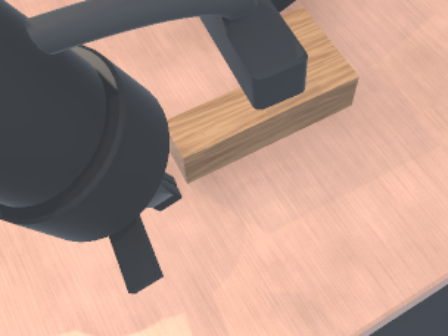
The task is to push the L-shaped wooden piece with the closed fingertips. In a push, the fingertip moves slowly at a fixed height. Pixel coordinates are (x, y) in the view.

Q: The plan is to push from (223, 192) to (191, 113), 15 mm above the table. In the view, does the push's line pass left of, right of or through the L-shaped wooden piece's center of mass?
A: Left of it

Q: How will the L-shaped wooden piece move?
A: It slides, and turns clockwise by about 30° (seen from above).
